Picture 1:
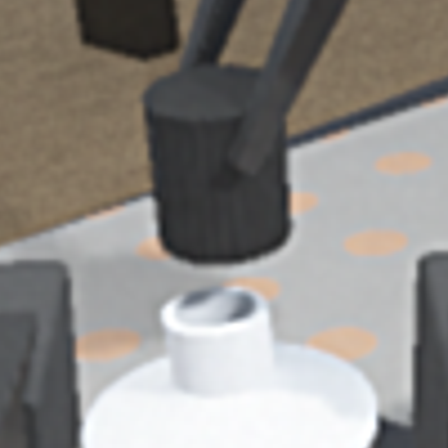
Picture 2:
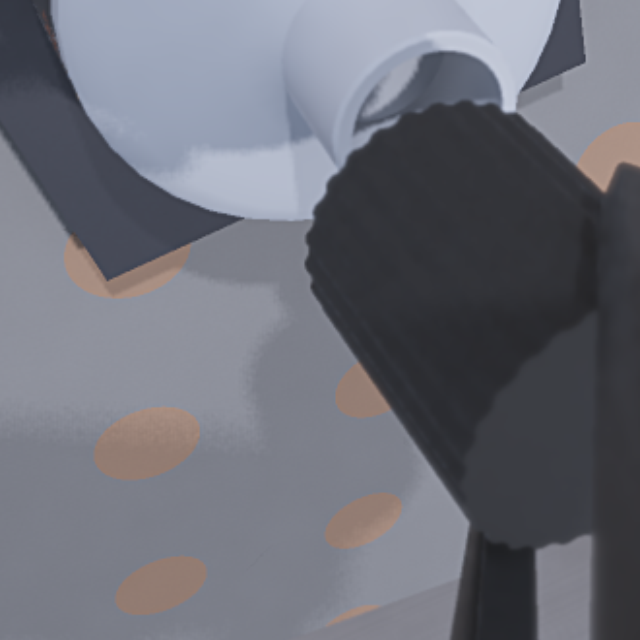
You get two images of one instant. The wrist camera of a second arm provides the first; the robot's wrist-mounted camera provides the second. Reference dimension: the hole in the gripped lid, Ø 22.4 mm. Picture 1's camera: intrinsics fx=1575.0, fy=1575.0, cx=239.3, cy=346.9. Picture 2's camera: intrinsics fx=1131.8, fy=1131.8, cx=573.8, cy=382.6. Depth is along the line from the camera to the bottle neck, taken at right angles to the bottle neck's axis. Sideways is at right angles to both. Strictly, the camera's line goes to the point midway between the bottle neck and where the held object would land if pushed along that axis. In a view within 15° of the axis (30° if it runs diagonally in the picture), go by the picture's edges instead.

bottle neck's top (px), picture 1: (214, 308)
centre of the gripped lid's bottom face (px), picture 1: (225, 234)
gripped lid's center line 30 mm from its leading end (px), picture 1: (213, 98)
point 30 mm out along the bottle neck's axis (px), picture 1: (196, 173)
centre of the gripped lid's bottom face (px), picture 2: (437, 227)
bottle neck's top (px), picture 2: (429, 124)
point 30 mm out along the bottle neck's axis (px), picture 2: (567, 302)
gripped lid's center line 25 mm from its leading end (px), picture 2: (567, 379)
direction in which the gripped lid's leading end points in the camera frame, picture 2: [-0.53, -0.61, 0.59]
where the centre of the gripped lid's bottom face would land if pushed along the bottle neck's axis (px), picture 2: (378, 146)
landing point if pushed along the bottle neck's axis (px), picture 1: (233, 296)
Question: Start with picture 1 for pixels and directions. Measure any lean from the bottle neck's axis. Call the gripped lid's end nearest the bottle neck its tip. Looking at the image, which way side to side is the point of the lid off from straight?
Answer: Left
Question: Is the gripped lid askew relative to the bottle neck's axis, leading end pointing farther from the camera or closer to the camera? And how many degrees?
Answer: farther, 5.1°
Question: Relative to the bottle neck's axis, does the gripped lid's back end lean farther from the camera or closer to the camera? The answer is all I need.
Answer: closer
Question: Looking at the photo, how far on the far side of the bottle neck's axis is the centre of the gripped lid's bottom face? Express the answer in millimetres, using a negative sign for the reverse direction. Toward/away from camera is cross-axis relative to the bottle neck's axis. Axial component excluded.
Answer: +4.4
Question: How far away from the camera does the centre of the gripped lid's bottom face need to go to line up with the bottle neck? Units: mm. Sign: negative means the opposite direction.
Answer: -4.4
